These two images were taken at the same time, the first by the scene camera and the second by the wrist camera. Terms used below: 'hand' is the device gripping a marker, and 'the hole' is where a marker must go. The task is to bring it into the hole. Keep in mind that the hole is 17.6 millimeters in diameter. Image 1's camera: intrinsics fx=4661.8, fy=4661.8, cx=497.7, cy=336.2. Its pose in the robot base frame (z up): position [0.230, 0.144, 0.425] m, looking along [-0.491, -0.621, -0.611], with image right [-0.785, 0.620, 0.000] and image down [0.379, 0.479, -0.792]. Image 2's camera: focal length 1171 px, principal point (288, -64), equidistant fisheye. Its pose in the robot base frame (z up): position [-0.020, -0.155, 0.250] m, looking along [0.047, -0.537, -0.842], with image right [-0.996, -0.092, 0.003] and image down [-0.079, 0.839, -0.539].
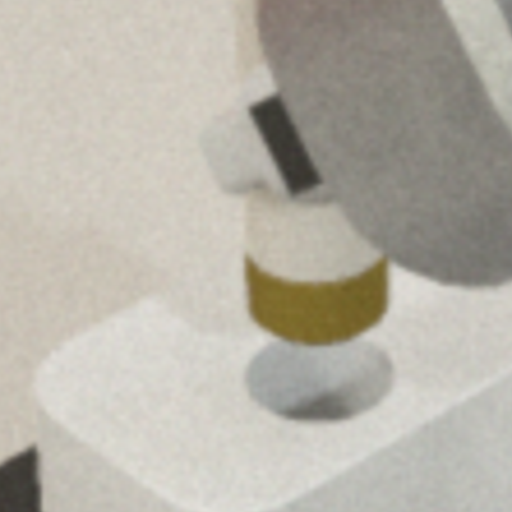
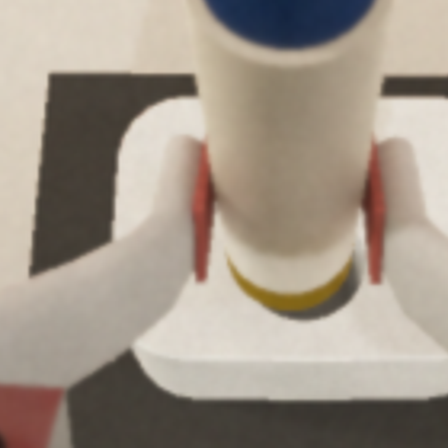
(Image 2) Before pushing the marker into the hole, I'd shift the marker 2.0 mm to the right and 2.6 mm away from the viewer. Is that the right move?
Yes. It's already straight, so go ahead.

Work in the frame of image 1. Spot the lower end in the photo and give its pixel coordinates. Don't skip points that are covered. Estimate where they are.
(318, 307)

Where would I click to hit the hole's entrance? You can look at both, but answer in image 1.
(319, 376)

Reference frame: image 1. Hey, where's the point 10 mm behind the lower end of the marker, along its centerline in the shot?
(316, 236)

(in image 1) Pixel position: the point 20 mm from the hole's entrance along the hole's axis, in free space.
(315, 237)

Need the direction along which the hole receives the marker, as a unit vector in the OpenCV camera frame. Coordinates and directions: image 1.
[0.00, 0.79, 0.61]

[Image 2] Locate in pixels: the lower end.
(289, 252)

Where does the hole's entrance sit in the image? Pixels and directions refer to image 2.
(303, 261)

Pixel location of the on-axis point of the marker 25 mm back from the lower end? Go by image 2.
(289, 186)

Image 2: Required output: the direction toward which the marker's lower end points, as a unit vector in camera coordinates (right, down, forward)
[0.00, 0.54, 0.84]

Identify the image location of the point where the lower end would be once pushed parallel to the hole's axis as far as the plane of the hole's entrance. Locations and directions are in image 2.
(289, 278)

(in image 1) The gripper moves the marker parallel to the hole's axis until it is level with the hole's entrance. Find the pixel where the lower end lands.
(321, 393)
